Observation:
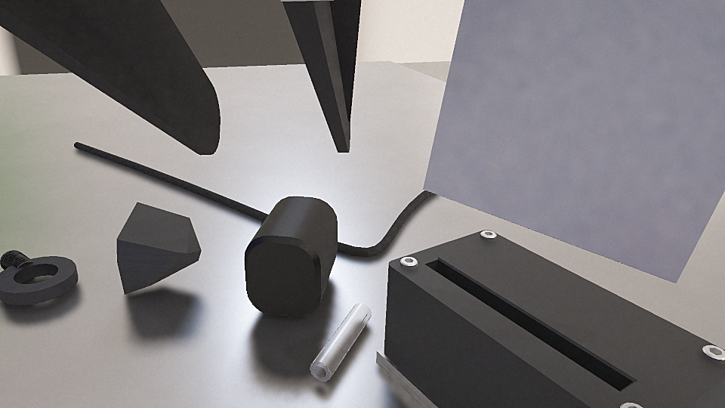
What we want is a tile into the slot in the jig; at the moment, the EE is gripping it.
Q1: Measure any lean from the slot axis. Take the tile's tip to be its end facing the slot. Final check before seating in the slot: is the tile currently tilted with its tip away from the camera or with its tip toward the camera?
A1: It is tilted with its tip 3° away from the camera.
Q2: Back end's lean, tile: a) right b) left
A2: a
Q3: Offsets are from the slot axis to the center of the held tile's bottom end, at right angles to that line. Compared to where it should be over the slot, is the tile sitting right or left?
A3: right
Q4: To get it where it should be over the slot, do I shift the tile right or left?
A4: left
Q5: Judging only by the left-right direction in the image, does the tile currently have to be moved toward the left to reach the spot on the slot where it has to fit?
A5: Yes
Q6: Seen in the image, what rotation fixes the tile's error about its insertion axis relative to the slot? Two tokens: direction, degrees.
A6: clockwise 26
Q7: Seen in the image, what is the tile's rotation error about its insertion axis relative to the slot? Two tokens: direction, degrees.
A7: anticlockwise 26
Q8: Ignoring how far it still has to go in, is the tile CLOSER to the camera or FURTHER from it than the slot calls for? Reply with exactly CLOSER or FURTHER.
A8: FURTHER
